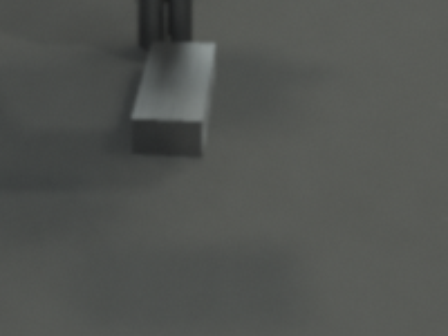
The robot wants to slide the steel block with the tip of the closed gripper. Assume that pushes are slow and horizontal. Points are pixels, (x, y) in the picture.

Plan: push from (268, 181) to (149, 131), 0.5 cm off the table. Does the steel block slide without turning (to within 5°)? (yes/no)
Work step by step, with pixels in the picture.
In the picture, it goes mostly left.
The center of mass is at (175, 96).
The push's line passes below the center of mass.
Pushing left, below the center of mass, turns it clockwise.
Answer: no
